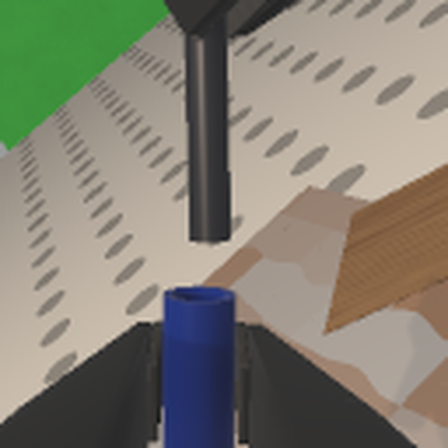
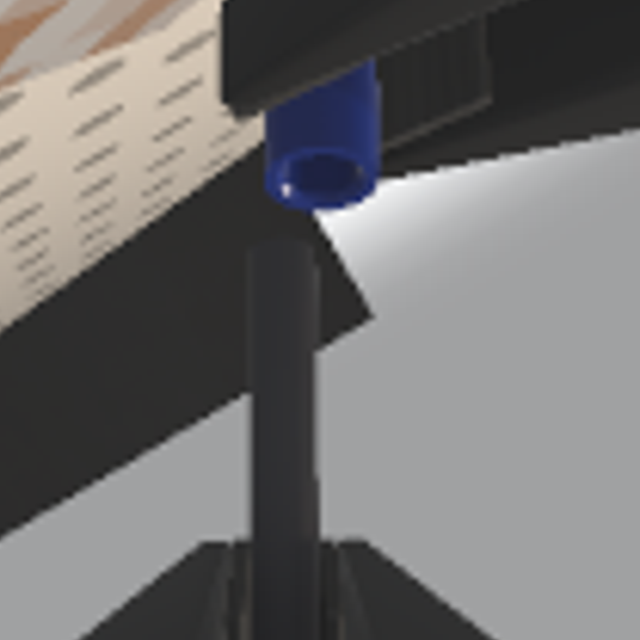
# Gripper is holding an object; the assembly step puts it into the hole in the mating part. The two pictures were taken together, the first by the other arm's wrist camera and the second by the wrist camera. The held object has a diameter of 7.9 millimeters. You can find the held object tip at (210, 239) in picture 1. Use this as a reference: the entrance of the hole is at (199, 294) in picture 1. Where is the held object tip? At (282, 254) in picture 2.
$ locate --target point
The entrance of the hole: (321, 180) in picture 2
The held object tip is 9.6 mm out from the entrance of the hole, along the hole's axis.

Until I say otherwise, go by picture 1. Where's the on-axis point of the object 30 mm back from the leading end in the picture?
(206, 78)
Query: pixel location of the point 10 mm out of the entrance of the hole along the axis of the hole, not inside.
(200, 241)
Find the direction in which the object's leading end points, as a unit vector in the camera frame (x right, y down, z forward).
[0.03, 0.98, 0.21]
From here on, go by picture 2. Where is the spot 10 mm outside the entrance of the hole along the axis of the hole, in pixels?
(322, 252)
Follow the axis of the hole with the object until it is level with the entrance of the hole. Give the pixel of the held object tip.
(281, 185)
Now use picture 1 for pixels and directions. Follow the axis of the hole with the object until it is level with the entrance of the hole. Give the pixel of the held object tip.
(209, 288)
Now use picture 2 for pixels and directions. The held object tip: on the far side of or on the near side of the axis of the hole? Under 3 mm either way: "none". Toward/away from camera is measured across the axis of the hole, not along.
none
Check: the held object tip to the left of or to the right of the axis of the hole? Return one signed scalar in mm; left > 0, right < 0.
4.8
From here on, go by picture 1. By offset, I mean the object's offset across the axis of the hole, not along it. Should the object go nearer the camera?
Yes
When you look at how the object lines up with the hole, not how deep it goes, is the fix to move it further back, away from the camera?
No
